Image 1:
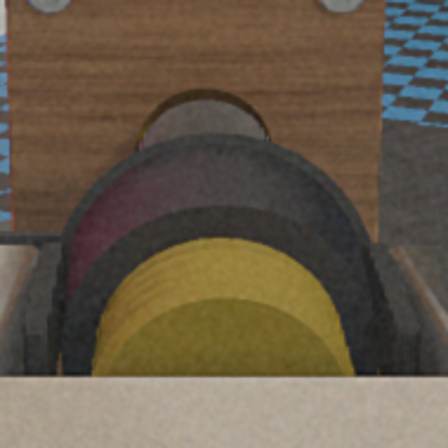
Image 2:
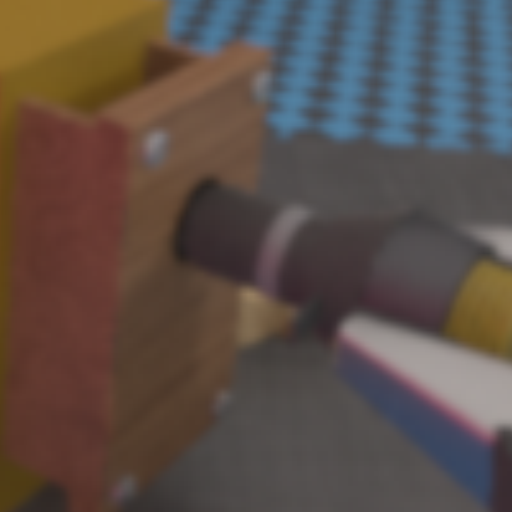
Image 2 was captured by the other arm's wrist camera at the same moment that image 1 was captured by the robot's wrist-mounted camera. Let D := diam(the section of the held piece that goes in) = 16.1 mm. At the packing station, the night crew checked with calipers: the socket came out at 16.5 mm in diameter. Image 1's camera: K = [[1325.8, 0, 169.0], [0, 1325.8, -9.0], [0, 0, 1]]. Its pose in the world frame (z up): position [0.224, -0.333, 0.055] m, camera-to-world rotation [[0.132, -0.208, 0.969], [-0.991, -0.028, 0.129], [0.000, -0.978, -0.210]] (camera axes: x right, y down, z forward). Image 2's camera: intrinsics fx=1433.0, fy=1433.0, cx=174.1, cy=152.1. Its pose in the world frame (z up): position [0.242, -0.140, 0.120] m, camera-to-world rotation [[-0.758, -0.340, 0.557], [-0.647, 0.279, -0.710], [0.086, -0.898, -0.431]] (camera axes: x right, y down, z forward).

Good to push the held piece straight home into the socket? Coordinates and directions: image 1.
Yes. It's lined up and straight, so slide it straight in.
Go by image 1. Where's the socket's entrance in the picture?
(204, 154)
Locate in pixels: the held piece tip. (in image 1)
(204, 157)
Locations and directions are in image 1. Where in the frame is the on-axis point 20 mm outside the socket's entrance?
(209, 217)
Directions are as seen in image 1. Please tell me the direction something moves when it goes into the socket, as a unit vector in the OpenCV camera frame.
[0.00, -0.21, 0.98]
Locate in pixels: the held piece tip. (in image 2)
(203, 222)
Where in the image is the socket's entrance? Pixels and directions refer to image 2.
(197, 220)
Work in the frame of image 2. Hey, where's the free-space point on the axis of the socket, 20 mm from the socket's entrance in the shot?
(298, 258)
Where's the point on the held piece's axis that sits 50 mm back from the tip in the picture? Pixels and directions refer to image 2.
(470, 324)
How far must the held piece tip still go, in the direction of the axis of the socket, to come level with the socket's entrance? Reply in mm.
1.1 mm
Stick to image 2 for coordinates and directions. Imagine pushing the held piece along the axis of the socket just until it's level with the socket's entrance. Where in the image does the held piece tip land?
(197, 220)
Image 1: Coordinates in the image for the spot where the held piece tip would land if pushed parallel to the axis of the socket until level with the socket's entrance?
(204, 154)
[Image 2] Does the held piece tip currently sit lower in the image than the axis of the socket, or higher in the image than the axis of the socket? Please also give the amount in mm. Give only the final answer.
0.0 mm
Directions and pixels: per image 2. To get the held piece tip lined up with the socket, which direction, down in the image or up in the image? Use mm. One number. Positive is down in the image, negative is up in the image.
0.0
